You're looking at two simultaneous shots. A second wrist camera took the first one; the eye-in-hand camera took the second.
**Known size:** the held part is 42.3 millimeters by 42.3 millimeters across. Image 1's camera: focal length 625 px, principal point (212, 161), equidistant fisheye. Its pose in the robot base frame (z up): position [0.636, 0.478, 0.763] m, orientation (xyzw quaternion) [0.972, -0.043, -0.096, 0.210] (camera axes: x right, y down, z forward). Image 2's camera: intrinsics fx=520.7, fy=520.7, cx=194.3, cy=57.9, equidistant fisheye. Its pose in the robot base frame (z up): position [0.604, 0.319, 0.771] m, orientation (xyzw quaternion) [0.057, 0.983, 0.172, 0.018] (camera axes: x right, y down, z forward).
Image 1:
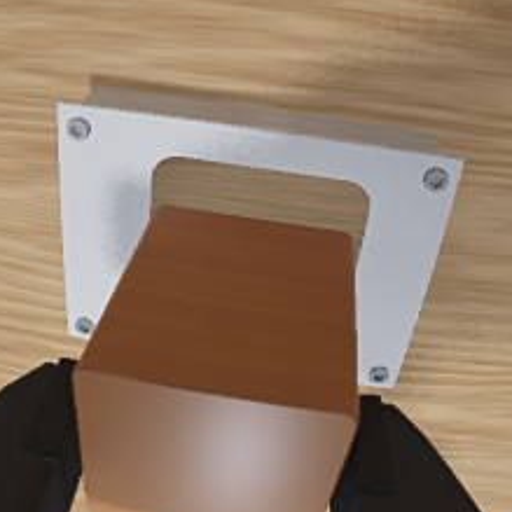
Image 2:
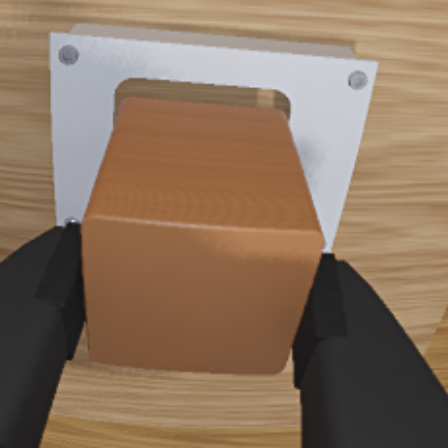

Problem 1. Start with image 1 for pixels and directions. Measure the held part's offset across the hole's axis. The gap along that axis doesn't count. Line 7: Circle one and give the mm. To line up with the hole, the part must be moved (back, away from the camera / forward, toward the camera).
Forward, toward the camera, 3 mm

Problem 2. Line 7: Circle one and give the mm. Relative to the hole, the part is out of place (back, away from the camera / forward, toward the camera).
Back, away from the camera, 3 mm

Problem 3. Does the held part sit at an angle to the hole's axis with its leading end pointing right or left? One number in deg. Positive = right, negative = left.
0.0
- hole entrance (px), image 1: (250, 262)
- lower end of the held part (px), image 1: (243, 298)
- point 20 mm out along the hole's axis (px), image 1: (239, 315)
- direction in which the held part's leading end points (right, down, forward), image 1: [0.17, -0.42, 0.89]
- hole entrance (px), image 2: (197, 161)
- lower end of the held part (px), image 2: (197, 173)
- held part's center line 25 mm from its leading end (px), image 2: (196, 231)
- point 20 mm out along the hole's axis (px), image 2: (196, 201)
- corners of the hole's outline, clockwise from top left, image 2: (114, 75), (294, 90), (267, 232), (111, 220)
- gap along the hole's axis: 11 mm
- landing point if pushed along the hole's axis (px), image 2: (198, 153)
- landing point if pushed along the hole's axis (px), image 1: (249, 271)
